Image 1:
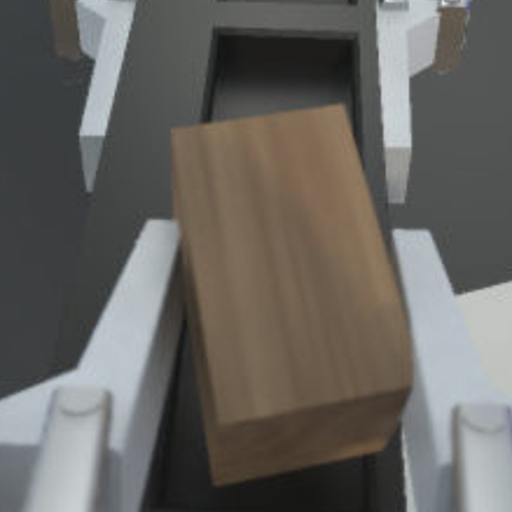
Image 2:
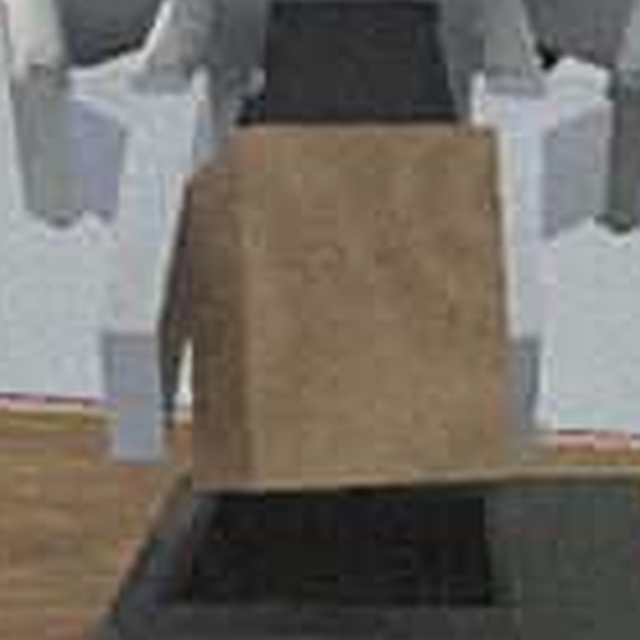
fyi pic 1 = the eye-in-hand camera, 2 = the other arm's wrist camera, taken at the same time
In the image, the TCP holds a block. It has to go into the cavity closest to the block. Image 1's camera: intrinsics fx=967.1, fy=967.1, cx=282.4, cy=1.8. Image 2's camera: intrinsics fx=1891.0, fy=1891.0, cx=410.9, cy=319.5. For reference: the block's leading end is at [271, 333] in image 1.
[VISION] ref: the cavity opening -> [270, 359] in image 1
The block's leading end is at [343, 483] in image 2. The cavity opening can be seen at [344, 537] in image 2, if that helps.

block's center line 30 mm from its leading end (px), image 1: [285, 262]
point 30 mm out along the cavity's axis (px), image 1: [272, 252]
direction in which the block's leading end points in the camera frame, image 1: [-0.07, 0.61, 0.79]
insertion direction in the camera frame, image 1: [-0.02, 0.77, 0.64]
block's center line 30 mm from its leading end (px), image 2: [329, 208]
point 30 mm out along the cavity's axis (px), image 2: [345, 265]
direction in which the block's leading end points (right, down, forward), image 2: [0.05, 1.00, -0.07]
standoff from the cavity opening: 6.3 mm
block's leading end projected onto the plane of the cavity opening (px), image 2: [342, 539]
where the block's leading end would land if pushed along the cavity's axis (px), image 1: [270, 353]
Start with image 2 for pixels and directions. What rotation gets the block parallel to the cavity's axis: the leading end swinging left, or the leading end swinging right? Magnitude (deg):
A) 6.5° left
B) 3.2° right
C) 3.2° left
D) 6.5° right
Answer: C
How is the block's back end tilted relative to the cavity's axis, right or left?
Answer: left
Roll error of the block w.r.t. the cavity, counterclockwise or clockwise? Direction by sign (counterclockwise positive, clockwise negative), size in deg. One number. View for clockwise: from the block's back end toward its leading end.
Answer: 14.6
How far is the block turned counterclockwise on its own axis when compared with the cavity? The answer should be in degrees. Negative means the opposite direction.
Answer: 14.6
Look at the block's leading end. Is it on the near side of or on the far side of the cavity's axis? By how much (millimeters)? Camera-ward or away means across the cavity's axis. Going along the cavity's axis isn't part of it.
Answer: near side, 1.0 mm
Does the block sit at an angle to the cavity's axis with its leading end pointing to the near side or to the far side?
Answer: near side
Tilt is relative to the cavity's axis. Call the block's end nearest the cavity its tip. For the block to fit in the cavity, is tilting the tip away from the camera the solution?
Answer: Yes
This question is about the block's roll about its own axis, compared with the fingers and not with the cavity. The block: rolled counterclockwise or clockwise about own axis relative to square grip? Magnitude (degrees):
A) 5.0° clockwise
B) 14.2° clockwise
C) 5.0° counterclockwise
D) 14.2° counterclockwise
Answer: D
